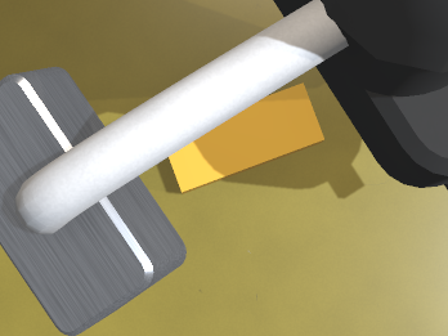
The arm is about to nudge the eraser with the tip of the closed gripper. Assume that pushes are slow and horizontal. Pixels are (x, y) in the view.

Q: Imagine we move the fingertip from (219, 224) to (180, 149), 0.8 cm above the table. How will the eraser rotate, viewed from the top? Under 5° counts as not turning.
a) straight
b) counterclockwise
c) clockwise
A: c
